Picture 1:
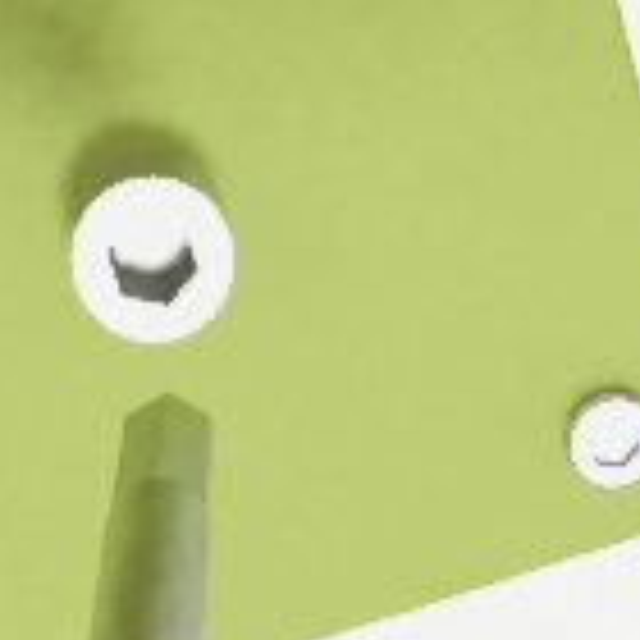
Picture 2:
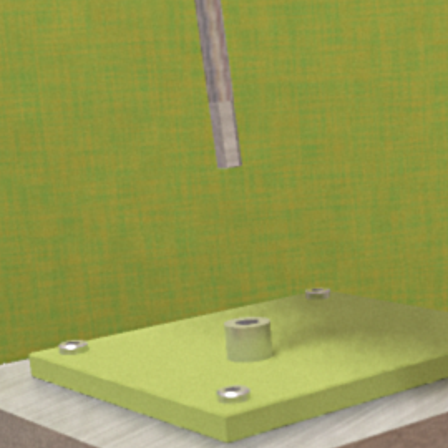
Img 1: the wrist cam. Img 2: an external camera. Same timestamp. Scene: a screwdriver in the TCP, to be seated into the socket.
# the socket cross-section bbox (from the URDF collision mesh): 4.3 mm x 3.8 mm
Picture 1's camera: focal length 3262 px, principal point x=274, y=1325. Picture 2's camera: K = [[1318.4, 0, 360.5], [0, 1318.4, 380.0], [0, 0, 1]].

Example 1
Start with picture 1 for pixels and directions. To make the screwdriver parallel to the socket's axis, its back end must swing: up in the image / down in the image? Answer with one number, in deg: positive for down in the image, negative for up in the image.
-2.6
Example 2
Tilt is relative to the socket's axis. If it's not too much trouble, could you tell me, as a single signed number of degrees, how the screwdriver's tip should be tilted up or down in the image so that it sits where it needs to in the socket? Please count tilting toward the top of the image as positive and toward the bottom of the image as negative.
-2.6°
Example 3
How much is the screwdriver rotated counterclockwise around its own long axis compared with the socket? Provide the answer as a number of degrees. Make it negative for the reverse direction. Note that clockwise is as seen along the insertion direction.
-18.1
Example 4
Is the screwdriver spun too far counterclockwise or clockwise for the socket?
Clockwise
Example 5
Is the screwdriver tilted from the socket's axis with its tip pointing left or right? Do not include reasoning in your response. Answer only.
right
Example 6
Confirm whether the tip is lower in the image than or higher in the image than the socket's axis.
lower
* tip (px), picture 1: x=169, y=438
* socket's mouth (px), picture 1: x=152, y=260
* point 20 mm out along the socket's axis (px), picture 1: x=156, y=382
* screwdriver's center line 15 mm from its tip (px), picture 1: x=152, y=580
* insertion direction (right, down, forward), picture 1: [-0.04, -0.52, 0.85]
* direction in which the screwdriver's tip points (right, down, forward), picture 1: [0.01, -0.56, 0.83]
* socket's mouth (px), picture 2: x=247, y=322
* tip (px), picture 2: x=230, y=167
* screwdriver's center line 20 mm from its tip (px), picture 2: x=212, y=33
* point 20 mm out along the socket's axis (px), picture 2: x=237, y=196
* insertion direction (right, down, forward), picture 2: [0.05, 0.96, 0.26]
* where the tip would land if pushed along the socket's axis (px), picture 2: x=242, y=323
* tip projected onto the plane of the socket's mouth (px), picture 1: x=163, y=281
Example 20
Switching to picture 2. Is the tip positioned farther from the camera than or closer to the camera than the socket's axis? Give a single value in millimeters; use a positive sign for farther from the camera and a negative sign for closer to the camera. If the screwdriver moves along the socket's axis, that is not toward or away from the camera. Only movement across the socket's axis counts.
-0.7
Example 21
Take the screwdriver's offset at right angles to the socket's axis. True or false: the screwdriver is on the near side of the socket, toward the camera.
True
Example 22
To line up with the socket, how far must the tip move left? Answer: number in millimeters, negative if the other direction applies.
-0.8
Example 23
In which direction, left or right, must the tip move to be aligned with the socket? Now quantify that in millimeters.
right, 0.8 mm
